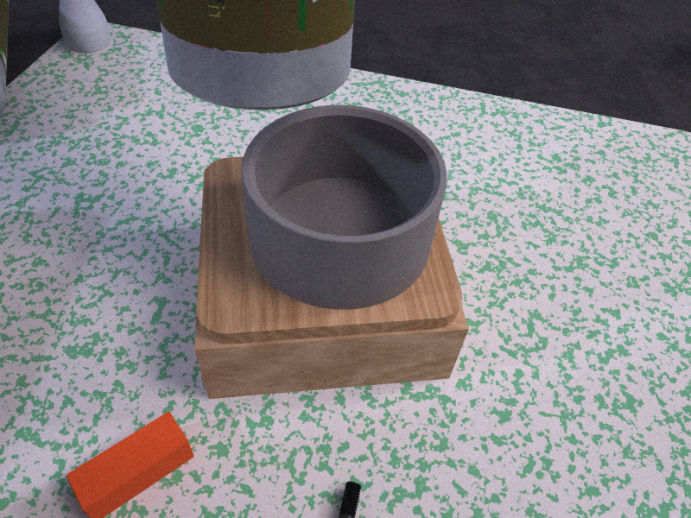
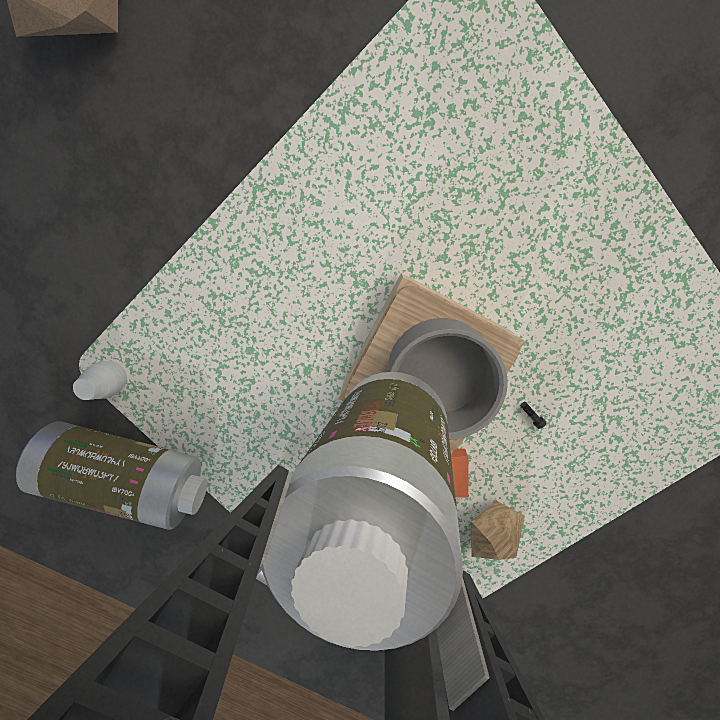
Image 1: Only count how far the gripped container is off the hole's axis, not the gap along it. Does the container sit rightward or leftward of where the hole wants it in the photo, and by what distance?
Leftward, 29.1 mm

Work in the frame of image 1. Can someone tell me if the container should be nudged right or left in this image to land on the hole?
It should be nudged right.

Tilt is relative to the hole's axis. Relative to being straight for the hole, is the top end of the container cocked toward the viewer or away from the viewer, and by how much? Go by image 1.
Away from the viewer, 8°

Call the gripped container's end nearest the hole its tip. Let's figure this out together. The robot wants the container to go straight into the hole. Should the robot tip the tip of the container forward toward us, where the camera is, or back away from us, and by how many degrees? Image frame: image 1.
Back away from us, 8 degrees.

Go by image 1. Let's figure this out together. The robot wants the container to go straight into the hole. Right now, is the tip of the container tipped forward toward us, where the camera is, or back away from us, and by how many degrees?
Forward toward us, 8 degrees.

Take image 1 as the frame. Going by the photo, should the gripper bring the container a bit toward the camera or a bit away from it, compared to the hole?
A bit toward the camera, 21.4 mm.

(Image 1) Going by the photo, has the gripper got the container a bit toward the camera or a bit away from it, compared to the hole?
A bit away from the camera, 21.4 mm.
